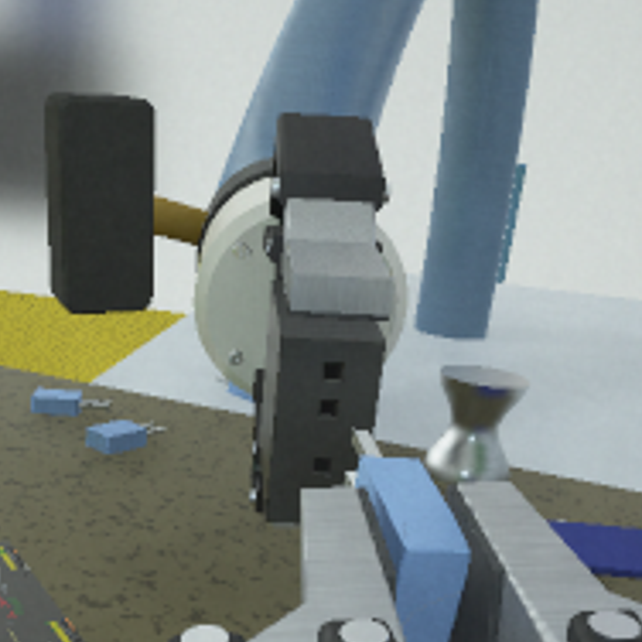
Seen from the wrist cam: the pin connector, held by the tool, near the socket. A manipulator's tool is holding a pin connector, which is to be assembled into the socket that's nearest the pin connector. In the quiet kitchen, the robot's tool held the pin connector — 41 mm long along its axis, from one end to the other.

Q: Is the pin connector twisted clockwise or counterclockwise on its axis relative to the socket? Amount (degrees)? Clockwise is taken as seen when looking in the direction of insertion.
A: clockwise, 3°
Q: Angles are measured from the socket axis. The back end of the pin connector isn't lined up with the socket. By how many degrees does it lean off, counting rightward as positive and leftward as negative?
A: +4°
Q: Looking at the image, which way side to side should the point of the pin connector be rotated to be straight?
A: Right
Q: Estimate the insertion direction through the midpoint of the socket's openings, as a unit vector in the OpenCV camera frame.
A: [0.00, -0.42, 0.91]
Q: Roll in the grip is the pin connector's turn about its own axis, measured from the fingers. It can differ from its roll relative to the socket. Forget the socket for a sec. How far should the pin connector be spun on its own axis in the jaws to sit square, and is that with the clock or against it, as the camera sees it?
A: 8 degrees against the clock
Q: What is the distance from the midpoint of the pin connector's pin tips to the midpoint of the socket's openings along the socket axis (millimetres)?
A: 29.6 mm
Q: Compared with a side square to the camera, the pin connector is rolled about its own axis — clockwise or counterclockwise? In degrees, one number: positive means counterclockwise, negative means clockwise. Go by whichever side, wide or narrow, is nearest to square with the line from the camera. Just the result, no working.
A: -32
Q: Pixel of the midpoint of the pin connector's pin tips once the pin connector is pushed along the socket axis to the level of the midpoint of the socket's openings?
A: (336, 395)
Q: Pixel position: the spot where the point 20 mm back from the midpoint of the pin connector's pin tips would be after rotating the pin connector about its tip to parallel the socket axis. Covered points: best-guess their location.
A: (373, 513)
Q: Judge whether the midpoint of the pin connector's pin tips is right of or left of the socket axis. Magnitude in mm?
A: right, 0.9 mm
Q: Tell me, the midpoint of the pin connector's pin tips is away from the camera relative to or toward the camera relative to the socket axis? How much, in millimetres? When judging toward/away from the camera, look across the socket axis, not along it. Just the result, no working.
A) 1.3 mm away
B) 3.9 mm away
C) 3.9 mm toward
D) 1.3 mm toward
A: A
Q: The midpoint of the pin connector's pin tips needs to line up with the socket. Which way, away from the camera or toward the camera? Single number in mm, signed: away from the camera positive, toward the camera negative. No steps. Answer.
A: -1.3
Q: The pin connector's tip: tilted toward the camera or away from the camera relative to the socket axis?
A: toward
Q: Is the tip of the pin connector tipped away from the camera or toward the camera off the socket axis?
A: toward
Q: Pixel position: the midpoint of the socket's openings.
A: (331, 390)
